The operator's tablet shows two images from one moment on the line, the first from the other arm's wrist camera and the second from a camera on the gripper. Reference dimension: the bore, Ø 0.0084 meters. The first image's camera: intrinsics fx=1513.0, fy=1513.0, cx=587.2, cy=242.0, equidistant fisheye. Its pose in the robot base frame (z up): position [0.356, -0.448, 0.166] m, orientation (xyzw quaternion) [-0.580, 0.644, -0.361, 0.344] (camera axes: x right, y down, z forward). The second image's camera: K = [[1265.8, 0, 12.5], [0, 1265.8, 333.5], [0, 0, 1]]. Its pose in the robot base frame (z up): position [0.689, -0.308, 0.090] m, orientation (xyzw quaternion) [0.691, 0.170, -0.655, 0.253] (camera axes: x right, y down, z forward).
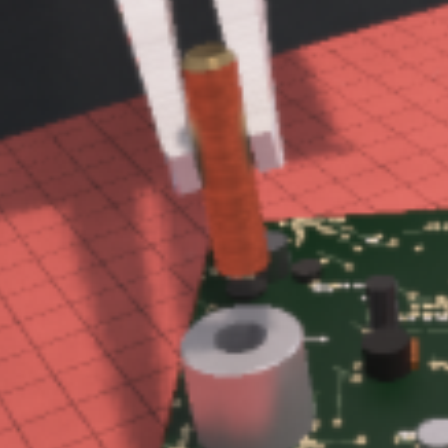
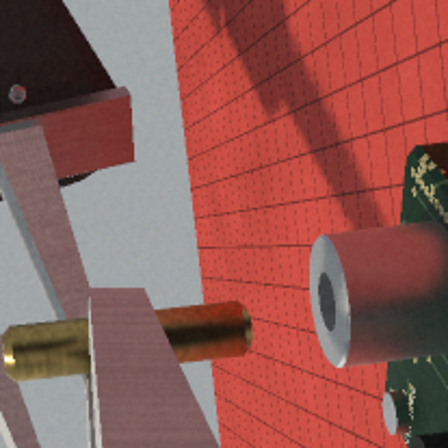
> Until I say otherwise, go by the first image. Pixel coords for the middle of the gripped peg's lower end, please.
(244, 269)
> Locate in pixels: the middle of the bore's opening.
(240, 337)
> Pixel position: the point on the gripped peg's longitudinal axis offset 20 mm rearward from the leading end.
(222, 147)
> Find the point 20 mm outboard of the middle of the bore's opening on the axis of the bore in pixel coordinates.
(220, 220)
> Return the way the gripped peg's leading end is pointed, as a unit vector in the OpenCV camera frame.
[0.04, 0.86, 0.50]
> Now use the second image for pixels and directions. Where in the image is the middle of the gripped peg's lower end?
(248, 327)
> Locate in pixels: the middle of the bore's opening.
(327, 301)
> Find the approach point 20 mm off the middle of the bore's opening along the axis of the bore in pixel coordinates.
(185, 319)
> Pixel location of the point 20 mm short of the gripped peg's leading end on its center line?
(106, 343)
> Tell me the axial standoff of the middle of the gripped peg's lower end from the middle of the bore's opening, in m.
0.0113
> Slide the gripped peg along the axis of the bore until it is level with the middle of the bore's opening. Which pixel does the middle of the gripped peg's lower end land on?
(327, 317)
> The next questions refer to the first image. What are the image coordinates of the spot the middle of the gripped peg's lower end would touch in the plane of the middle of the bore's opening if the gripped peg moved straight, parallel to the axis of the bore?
(255, 334)
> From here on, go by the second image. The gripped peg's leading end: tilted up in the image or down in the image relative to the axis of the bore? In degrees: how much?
0.9° down
